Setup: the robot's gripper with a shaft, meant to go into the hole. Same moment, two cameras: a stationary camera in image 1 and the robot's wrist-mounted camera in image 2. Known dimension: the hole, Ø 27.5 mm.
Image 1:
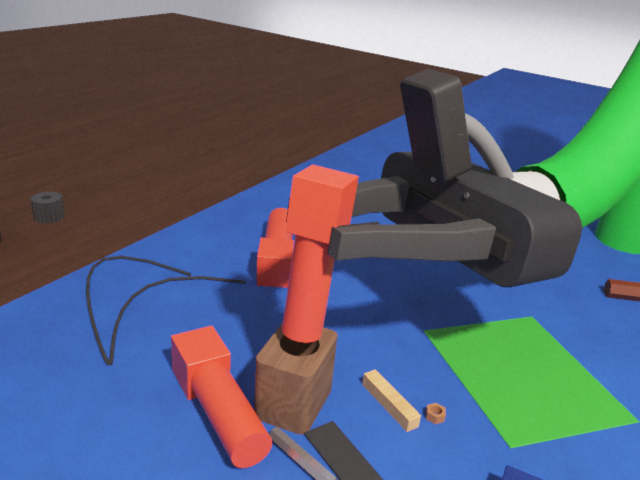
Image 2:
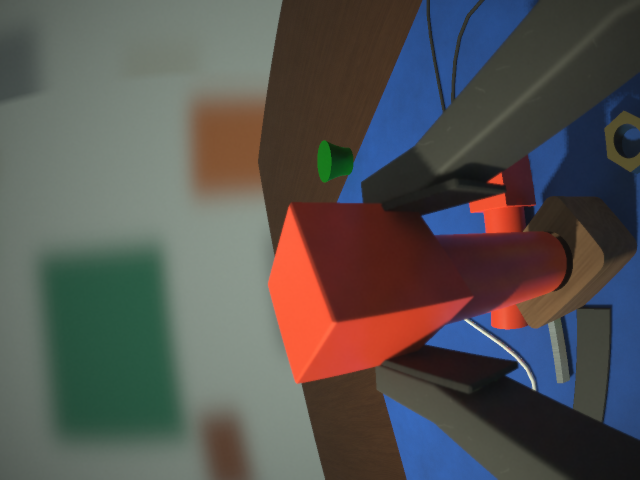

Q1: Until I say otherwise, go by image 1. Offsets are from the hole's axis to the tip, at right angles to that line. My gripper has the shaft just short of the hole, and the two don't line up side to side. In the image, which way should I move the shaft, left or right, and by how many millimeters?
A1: Left, 0.8 mm
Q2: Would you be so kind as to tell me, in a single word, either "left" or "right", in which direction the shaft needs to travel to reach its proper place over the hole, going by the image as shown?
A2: left
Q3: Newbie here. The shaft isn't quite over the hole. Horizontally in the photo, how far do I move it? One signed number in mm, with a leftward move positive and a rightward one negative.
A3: +0.8 mm
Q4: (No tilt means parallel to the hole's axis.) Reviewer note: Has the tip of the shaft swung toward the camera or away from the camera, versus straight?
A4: The tip has swung 5° toward the camera.
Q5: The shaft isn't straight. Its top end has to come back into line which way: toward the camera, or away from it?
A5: toward
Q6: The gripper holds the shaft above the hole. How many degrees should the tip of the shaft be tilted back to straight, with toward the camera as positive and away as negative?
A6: -5°
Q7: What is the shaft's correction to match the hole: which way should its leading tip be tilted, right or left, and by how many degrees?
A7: Right, 4 degrees
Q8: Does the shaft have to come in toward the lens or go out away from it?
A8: in
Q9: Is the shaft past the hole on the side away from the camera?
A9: Yes
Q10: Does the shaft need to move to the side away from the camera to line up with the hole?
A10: No
